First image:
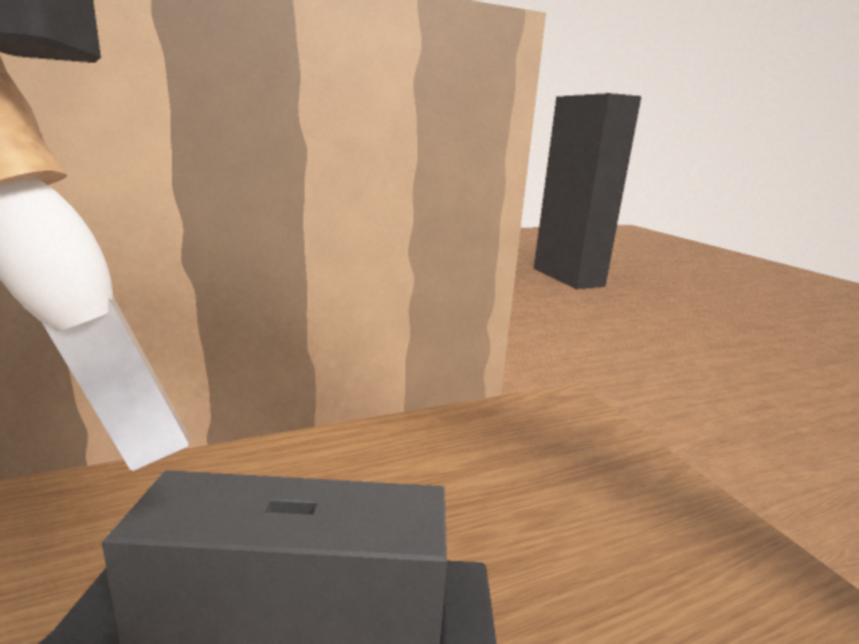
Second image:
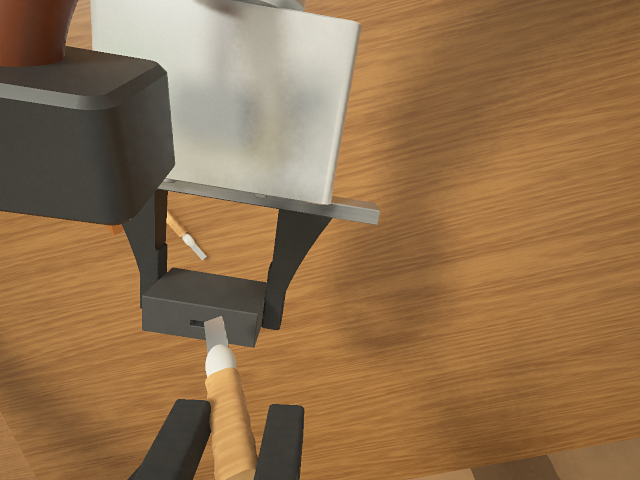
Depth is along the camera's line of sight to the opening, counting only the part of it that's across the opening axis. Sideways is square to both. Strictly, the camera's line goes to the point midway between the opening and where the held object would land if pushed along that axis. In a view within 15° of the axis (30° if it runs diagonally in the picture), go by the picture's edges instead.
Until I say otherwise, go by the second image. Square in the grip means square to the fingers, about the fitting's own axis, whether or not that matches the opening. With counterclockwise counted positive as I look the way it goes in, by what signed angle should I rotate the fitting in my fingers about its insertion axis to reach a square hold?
-13°
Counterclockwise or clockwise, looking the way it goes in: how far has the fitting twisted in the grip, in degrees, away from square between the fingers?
counterclockwise, 13 degrees
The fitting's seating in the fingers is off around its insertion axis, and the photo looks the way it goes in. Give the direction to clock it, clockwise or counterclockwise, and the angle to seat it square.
clockwise, 13°
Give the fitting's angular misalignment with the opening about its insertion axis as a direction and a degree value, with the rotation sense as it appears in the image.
anticlockwise 21 deg
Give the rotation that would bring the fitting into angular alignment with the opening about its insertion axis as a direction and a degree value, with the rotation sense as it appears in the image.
clockwise 21 deg
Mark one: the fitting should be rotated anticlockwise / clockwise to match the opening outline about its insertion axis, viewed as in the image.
clockwise
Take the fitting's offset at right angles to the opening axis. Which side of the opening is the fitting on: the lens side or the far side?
the lens side
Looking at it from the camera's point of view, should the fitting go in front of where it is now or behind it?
behind
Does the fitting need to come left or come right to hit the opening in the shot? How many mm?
Left, 4 mm
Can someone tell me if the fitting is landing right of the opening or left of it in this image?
It's landing right of it.
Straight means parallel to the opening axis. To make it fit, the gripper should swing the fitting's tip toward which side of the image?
Right
